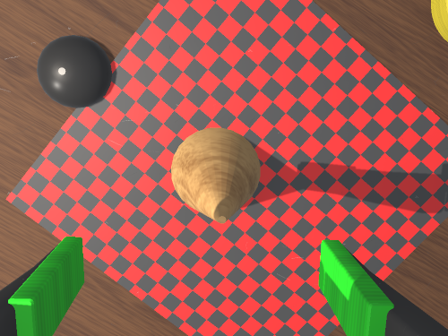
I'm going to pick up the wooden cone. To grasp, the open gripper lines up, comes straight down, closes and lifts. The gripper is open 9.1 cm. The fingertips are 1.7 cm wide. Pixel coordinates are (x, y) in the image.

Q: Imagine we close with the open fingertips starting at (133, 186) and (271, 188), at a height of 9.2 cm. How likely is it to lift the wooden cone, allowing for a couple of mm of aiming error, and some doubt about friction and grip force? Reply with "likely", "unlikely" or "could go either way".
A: could go either way
